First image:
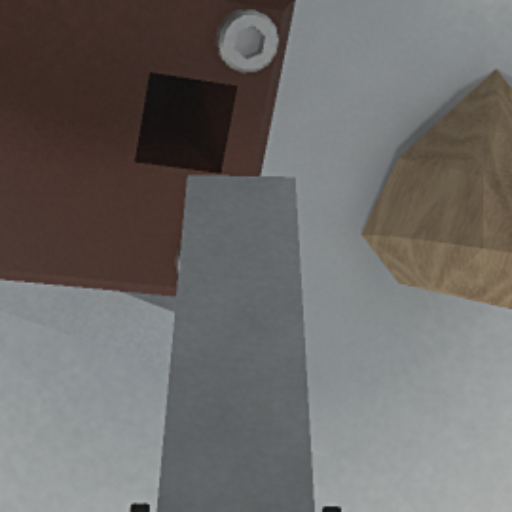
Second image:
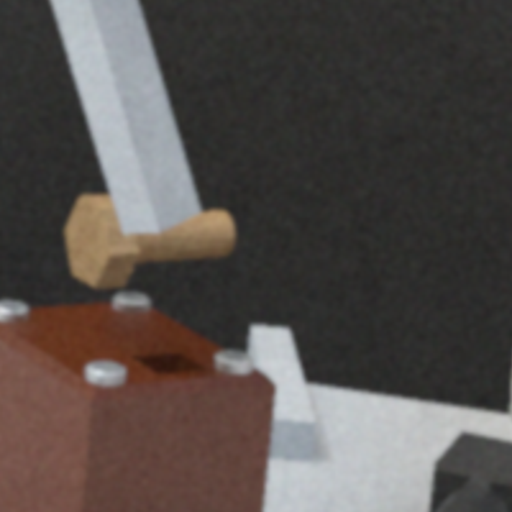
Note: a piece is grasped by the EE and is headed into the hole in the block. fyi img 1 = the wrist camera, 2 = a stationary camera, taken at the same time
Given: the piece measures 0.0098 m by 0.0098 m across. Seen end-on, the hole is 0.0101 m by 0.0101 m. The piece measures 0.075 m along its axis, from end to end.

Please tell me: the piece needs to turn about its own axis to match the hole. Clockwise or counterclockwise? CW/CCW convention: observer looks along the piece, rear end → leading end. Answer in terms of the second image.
Clockwise
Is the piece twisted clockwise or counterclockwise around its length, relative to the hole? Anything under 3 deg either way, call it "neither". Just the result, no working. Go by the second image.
Counterclockwise
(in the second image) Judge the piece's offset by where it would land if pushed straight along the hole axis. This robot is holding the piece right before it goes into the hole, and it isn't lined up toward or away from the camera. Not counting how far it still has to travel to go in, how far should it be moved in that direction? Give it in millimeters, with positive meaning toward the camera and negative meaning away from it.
-2.2 mm
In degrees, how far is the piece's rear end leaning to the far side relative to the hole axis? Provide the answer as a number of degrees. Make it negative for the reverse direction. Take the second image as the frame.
+1.3
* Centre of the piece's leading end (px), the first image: (240, 222)
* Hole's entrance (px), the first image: (186, 124)
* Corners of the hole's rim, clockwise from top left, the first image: (149, 72), (237, 85), (221, 173), (134, 162)
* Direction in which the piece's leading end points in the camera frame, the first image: [0.00, -0.56, 0.83]
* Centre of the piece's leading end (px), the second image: (162, 223)
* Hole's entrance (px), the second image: (169, 363)
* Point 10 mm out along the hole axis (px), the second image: (174, 308)
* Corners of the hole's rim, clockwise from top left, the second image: (129, 356), (179, 352), (209, 370), (158, 374)
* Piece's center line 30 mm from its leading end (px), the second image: (111, 56)
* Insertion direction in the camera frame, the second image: [-0.06, 0.97, 0.23]
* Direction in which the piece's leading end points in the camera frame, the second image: [0.30, 0.94, 0.16]
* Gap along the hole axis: 25.5 mm
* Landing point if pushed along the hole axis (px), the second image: (149, 365)
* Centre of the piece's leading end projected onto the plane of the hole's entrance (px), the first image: (180, 159)
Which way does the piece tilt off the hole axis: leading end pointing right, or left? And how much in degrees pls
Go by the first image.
Right, 15.3 deg
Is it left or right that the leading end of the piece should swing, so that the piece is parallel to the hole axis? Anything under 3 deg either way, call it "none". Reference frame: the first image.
Left
